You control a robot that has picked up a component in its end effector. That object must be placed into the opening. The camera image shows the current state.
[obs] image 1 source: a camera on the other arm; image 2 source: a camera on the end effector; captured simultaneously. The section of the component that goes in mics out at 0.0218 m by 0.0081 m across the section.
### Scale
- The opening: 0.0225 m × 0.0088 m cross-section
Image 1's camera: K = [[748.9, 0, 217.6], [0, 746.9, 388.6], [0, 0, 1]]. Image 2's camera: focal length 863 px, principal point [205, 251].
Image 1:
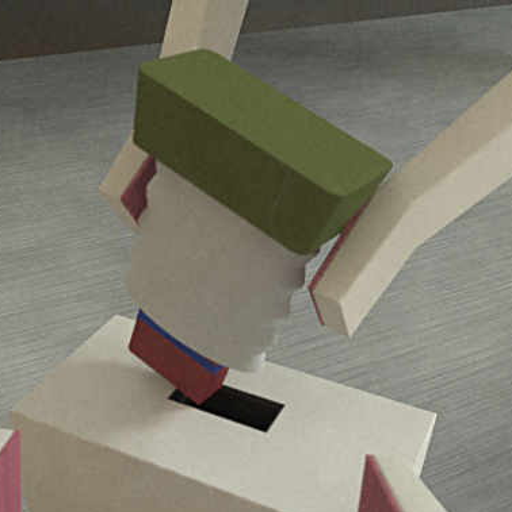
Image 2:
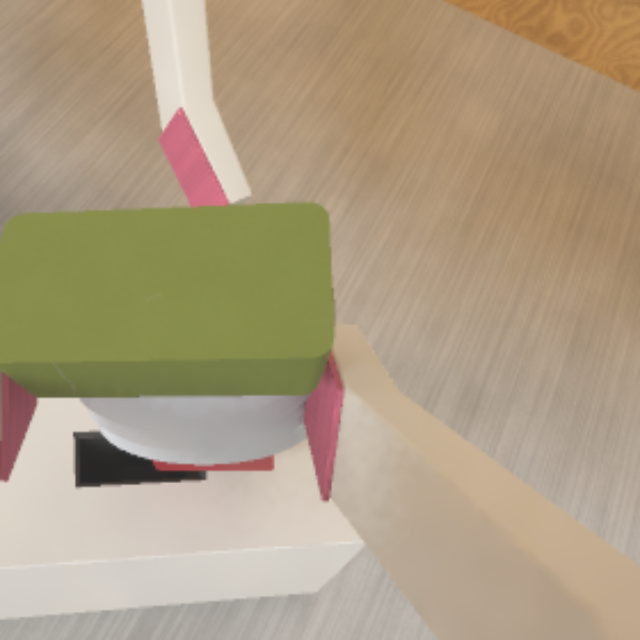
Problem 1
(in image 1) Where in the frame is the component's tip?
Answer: [173, 370]
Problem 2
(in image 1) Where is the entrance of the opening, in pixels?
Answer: [226, 401]
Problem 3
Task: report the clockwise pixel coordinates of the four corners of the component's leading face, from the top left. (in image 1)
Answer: [129, 351], [150, 337], [217, 389], [198, 404]
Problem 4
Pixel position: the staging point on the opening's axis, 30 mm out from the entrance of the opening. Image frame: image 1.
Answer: [231, 287]
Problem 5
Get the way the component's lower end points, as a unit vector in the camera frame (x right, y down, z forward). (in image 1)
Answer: [-0.29, 0.67, 0.68]
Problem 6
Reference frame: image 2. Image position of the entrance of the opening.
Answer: [140, 456]
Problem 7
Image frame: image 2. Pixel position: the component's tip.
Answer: [216, 450]
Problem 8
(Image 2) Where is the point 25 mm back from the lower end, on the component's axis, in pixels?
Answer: [198, 398]
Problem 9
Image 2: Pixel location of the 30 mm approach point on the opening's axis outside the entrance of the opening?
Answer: [158, 384]
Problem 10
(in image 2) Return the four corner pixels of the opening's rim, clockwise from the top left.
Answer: [79, 436], [196, 431], [201, 475], [80, 482]
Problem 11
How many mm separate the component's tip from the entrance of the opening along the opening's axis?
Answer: 3 mm
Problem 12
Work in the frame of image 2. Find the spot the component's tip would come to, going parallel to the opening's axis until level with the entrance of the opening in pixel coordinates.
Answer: [213, 457]
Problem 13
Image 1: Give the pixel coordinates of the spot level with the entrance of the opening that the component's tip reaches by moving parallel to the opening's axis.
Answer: [173, 381]
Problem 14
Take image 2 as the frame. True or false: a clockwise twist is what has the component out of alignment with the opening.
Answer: True
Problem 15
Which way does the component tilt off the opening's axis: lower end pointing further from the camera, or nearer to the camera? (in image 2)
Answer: Further
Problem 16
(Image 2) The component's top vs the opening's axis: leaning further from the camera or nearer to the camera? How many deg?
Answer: 8.0° nearer
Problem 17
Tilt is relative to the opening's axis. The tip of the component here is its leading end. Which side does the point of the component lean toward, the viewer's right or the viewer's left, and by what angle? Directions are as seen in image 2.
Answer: The viewer's right, 14.7°
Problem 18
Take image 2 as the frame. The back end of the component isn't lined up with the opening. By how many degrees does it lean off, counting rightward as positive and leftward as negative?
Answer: -14.7°
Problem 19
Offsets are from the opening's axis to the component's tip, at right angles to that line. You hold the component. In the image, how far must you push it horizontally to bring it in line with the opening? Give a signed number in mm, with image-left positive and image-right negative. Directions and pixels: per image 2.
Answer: +13 mm
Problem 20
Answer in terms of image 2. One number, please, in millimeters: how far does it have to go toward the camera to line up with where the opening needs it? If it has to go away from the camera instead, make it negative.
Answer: +5 mm
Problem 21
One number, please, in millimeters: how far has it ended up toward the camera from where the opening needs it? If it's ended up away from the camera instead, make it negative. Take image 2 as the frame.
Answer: -5 mm
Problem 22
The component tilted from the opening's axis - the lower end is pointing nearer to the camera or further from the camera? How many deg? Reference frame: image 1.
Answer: 6.6° further
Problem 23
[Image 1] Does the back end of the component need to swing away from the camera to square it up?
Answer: Yes
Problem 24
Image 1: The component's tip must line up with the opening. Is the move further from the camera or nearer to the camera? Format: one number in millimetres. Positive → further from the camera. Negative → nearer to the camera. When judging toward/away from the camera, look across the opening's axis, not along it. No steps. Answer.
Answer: -7
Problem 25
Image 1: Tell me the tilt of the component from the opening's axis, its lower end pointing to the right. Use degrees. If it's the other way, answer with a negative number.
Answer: -15.4
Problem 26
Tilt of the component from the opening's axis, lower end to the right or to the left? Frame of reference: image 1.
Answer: Left
